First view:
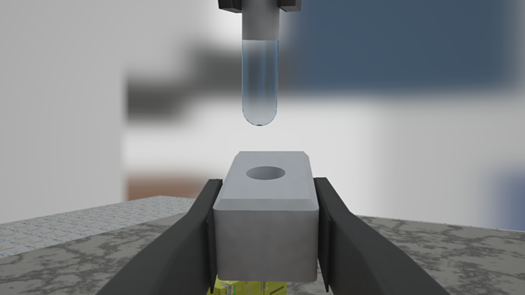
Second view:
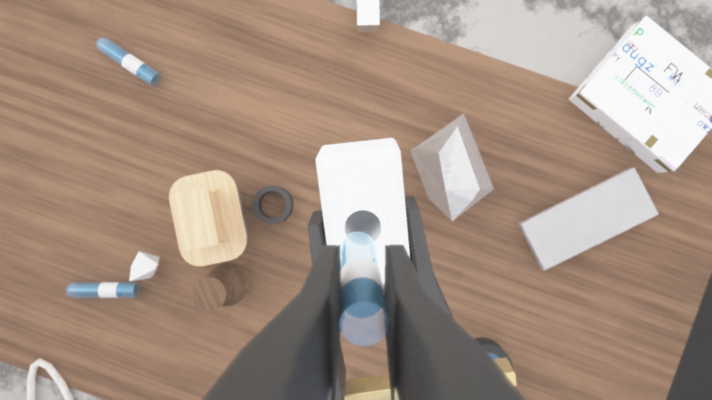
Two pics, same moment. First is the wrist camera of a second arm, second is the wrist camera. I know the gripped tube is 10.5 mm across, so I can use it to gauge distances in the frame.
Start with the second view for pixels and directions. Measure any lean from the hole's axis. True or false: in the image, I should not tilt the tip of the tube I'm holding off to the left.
True
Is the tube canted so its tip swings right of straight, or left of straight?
Left
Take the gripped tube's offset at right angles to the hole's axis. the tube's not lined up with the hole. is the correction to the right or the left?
to the right
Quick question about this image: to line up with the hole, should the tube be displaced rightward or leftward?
It should be displaced rightward.
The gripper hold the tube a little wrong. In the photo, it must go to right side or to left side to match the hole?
Right side
